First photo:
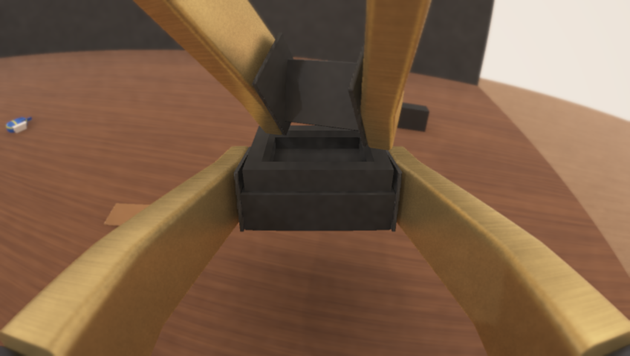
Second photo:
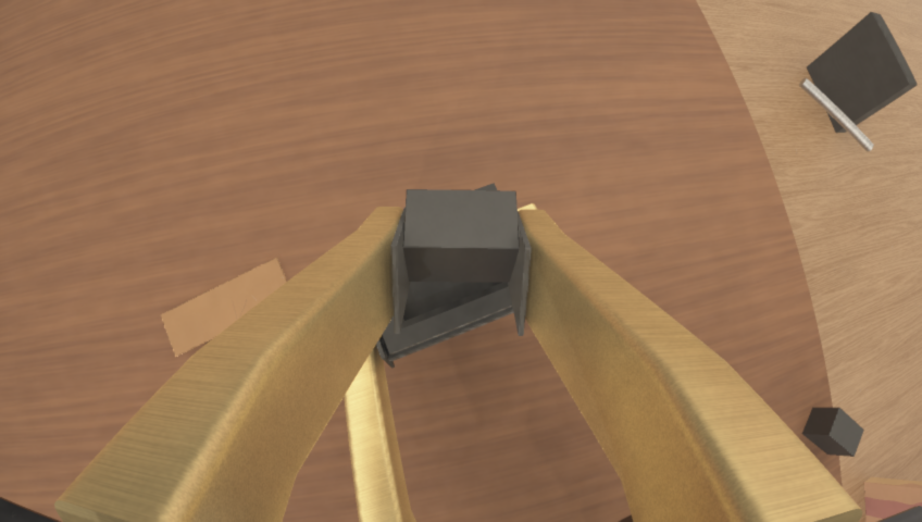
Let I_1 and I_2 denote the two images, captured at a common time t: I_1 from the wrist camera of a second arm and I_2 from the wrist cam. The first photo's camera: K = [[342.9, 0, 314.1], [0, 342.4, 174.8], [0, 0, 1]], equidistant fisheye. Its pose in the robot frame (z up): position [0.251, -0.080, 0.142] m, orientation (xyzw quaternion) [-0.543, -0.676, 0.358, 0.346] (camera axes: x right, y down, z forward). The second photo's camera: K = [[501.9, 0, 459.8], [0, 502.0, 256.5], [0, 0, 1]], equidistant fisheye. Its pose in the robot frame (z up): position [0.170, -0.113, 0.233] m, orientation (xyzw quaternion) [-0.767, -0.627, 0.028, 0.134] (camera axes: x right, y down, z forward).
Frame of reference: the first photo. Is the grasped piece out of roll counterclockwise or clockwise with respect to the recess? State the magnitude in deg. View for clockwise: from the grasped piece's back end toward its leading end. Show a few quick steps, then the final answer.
Across its leading end, its midline runs from [294, 118] to [368, 128]
Matched to the recess, that would run from [290, 120] to [368, 125]
So it's rolled about 23° clockwise
Final answer: 23° clockwise
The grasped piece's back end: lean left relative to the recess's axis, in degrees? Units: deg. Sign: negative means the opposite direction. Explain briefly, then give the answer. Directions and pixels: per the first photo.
Leading end at [330, 123]
20 mm back along its center line: [334, 65]
If it were straight, that would be at [331, 66]
The difference has a component of 3.3 px right
At about 3.01 px/mm, that's 3.3 / 3.01 = 1.1 mm
Its back end leans asin(1.1 / 20) = 3° that way, so its leading end points left
Final answer: -3
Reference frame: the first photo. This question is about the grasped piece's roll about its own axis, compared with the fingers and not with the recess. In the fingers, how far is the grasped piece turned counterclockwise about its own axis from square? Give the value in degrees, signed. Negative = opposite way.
+1
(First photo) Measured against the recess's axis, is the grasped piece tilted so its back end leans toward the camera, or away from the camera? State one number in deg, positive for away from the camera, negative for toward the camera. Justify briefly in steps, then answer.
Leading end at [330, 123]
20 mm back along its center line: [334, 65]
If it were straight, that would be at [331, 66]
The difference has a component of 2.8 px away from the camera
At about 0.63 px/mm, that's 2.8 / 0.63 = 4.4 mm
Its back end leans asin(4.4 / 20) = 13° that way, so its leading end points toward the camera
Final answer: +13
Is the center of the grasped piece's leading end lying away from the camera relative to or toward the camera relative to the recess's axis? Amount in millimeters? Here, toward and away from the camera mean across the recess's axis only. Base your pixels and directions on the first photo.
0.5 mm toward
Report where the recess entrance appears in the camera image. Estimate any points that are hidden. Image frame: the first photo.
[317, 144]
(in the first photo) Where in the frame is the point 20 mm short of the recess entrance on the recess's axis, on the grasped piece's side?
[317, 91]
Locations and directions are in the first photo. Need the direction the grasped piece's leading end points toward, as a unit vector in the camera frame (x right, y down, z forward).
[-0.06, 0.95, 0.31]
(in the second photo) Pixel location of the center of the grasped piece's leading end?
[459, 255]
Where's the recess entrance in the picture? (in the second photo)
[443, 265]
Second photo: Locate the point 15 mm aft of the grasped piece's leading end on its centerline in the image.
[460, 230]
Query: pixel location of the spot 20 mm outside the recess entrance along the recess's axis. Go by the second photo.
[445, 249]
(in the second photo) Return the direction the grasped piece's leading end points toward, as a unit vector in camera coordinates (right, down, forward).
[-0.03, 0.43, 0.90]
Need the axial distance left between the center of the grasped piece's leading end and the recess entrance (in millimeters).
8.6
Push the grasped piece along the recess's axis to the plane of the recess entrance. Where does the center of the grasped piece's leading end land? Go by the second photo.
[457, 261]
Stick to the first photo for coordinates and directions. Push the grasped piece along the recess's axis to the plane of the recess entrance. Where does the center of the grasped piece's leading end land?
[329, 145]
